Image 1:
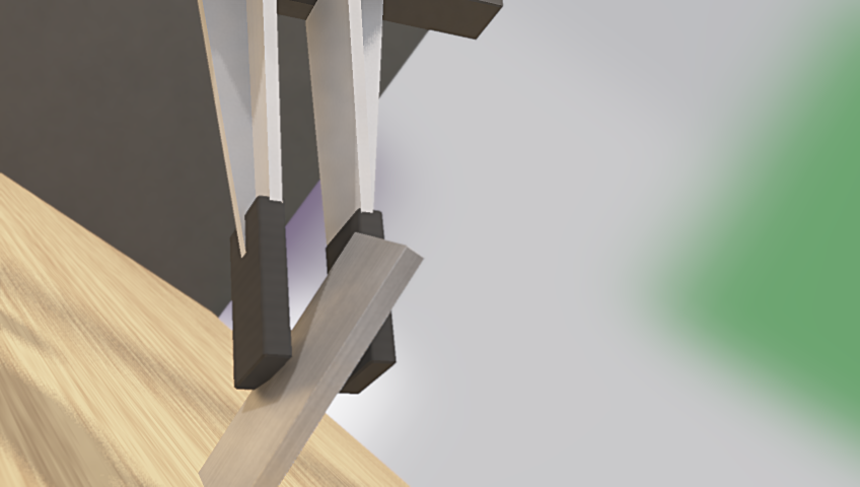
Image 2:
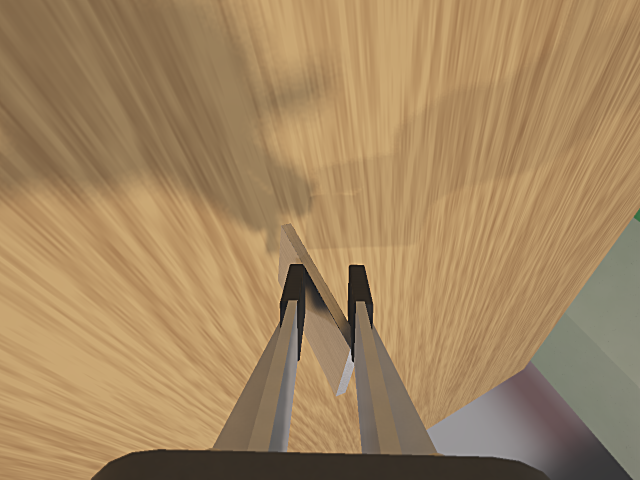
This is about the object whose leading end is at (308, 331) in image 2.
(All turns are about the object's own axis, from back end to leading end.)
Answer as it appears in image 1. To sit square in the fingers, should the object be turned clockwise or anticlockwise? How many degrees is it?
27° anticlockwise
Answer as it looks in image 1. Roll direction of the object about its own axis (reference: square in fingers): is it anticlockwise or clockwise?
clockwise
